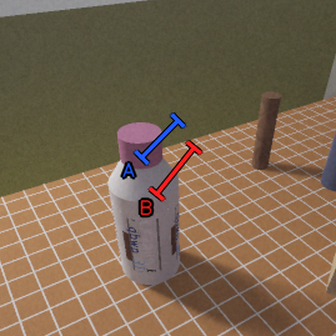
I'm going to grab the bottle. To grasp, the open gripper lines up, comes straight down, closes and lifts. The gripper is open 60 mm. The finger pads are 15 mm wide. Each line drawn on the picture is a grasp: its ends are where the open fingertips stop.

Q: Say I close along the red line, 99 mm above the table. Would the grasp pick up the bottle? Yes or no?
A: No
